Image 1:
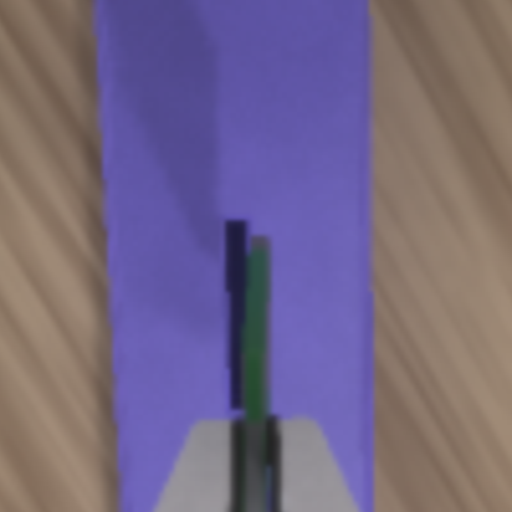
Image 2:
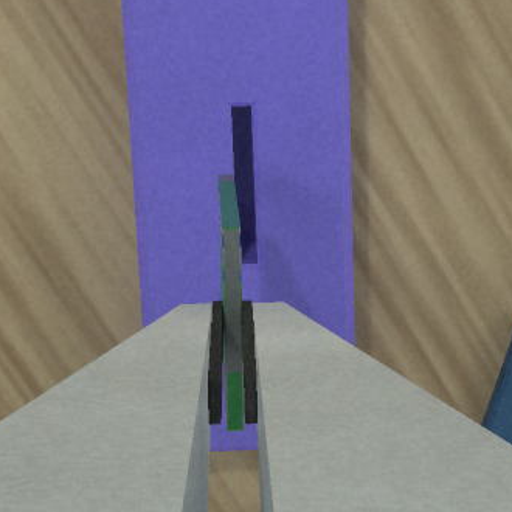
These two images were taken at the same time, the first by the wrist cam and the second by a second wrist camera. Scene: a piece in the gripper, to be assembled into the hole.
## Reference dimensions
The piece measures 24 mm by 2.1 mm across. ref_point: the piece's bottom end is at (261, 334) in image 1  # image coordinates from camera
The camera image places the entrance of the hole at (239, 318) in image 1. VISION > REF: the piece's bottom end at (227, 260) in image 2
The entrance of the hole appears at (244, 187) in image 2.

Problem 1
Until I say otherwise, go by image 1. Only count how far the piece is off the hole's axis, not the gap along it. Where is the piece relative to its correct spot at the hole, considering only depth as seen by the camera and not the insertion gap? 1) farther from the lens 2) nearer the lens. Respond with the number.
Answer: 2
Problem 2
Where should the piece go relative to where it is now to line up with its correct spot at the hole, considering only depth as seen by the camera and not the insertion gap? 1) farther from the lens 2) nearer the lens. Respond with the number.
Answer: 1
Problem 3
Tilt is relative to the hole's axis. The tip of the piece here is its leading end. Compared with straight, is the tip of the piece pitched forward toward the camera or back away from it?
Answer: The tip is pitched forward toward the camera.
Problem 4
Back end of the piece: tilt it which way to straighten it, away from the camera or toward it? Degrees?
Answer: Toward the camera, 6°
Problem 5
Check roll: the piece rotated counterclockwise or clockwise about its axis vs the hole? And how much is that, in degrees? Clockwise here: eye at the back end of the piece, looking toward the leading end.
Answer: 1° clockwise
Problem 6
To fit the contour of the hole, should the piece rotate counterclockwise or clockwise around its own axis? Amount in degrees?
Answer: 1° counterclockwise
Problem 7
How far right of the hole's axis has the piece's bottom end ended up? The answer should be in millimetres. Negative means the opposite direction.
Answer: 2.7
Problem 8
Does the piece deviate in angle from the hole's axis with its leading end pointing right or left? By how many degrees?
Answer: 1° right
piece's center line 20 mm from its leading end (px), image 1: (257, 413)
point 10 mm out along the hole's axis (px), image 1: (237, 342)
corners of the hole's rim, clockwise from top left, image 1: (224, 221), (248, 220), (254, 411), (230, 412)
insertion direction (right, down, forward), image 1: [-0.01, -0.25, 0.97]
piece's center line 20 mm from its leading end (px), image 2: (231, 301)
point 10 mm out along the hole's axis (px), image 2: (246, 208)
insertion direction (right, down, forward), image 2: [-0.01, -0.26, 0.97]
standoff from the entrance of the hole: 20.0 mm
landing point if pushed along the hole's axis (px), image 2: (226, 214)
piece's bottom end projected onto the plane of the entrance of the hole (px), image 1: (261, 285)
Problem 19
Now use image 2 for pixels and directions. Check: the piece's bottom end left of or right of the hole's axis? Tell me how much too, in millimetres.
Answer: 2.9 mm left
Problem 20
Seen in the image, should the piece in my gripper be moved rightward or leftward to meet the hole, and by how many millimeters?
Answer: Rightward, 2.9 mm
